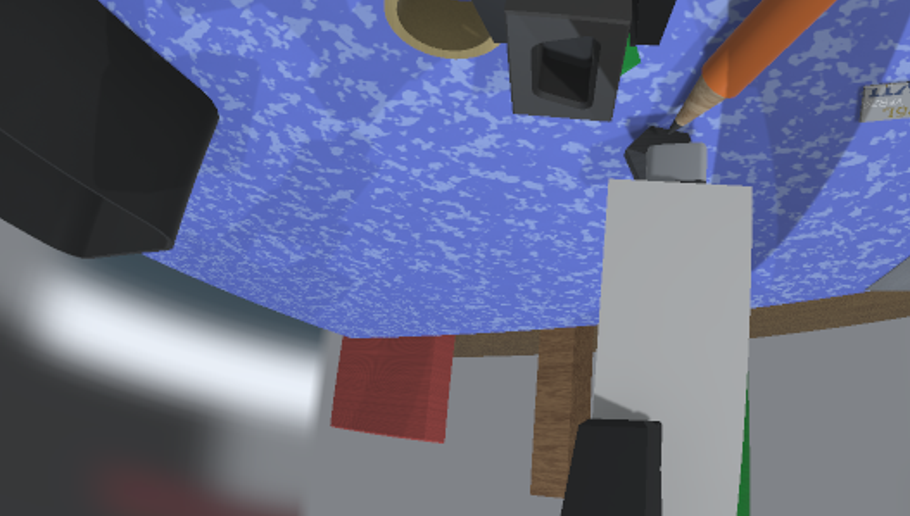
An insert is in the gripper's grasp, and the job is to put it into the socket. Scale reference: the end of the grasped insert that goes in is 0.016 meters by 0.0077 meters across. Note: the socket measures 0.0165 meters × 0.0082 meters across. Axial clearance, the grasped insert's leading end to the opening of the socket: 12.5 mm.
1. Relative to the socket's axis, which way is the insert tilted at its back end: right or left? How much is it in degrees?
Left, 1°
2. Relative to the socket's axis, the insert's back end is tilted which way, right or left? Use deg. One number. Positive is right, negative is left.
-1
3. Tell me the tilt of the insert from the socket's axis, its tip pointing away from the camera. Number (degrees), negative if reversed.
-10
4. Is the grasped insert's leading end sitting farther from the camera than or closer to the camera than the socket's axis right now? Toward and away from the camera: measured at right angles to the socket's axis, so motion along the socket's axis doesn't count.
Farther
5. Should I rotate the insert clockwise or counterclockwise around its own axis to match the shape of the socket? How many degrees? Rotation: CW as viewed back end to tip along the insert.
Clockwise, 8°
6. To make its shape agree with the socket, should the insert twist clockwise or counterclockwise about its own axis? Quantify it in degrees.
Clockwise, 8°
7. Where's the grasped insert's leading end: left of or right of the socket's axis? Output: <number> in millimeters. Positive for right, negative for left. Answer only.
16.4
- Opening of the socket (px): (564, 74)
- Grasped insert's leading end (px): (673, 160)
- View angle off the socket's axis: 53°
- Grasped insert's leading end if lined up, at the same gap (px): (555, 146)
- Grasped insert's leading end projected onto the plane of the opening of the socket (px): (673, 88)
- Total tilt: 10°
